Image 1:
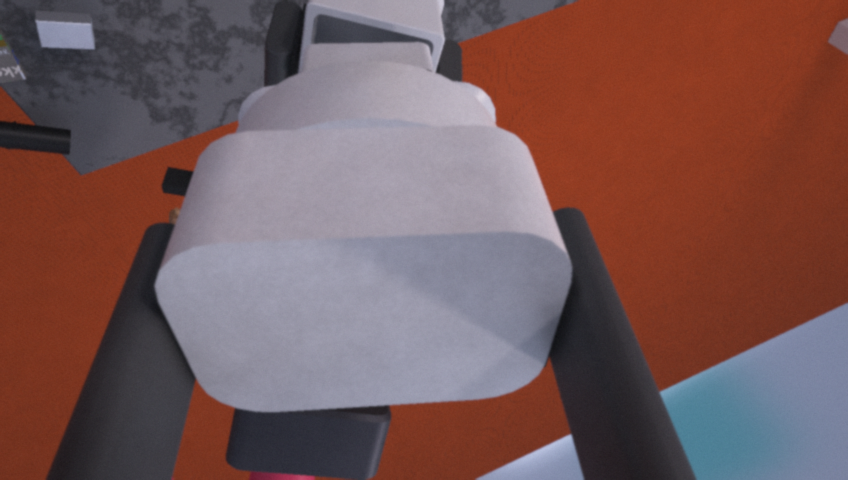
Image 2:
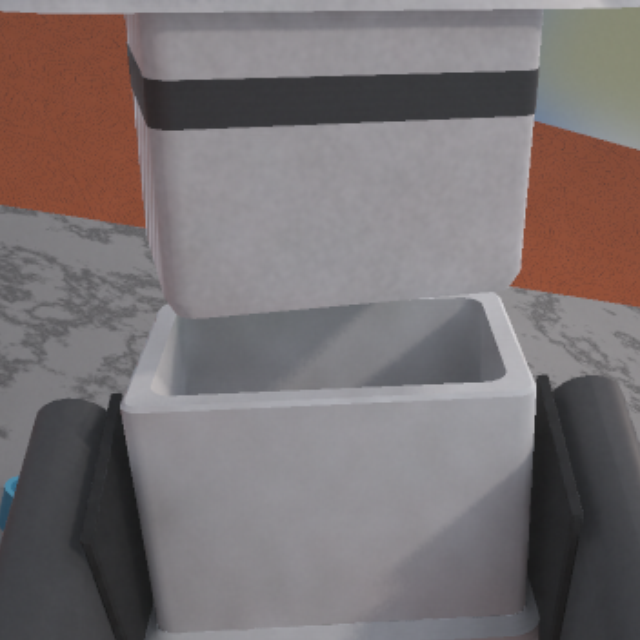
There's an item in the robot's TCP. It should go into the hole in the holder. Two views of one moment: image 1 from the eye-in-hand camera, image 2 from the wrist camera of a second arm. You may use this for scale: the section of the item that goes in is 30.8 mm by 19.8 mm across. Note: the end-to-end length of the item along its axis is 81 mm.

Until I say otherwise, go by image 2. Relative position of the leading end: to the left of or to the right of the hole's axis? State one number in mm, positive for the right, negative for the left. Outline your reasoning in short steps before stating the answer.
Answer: Leading end at (327, 266), hole at (329, 341)
Gap along the axis ≈ 7.6 mm
Pushed straight in, it lands at (332, 342)
Its miss has a component of 2.2 px to the right
Scale that way ≈ 10.5 px/mm
Offset = 2.2 / 10.5 = 0.2 mm
Final answer: +0.2
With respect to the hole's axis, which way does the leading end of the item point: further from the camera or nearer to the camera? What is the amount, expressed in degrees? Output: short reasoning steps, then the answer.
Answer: If it were straight, the item would be seen about 71° from end-on
It's seen about 70° from end-on
Its back end leans 71 - 70 = 1° nearer to the camera, so its leading end points further from the camera
Final answer: Further, 1°
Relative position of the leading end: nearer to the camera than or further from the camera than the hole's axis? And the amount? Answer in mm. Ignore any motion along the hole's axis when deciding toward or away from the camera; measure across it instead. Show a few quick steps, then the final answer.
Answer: Image 2: leading end at (327, 266), hole at (329, 341)
Image 1: leading end at (368, 78), hole at (368, 63)
Let g be the gap along the axis, d the offset away from image 2's camera, and s the offset to the right in image 2
s ≈ 0.2 mm
In image 2 it looks 6.9 mm out along the axis: 0.92 g + 0.4 d = 6.9
In image 1 it looks 3.5 mm out along the axis: 0.44 g - 0.9 d + 0.09 s = 3.5
Solving: g = 7.6 mm, d = -0.2 mm
Final answer: Nearer, 0.2 mm
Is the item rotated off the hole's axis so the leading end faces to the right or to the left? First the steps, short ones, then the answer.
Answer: Leading end at (327, 266)
20 mm back along its center line: (325, 34)
If it were straight, that would be at (314, 34)
The difference has a component of 11.1 px to the right
At about 12.21 px/mm, that's 11.1 / 12.21 = 0.9 mm
Its back end leans asin(0.9 / 20) = 3° that way, so its leading end points to the left
Final answer: Left
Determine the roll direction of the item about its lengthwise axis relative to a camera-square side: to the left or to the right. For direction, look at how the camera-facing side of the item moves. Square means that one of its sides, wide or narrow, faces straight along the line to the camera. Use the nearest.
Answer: Right
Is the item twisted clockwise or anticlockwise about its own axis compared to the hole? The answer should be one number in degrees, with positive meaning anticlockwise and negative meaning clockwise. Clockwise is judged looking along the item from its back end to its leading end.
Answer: +14
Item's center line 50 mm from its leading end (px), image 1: (370, 205)
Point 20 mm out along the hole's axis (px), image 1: (366, 101)
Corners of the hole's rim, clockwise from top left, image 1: (314, 12), (435, 41), (416, 109), (305, 85)
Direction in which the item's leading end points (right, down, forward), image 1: [-0.08, -0.70, 0.71]
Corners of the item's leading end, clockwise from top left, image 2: (155, 245), (444, 225), (515, 289), (177, 320)
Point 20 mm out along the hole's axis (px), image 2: (317, 128)
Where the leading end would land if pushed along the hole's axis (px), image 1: (369, 64)
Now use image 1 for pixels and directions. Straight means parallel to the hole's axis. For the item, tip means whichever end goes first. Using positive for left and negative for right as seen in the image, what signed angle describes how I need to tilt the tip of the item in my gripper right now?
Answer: -3°
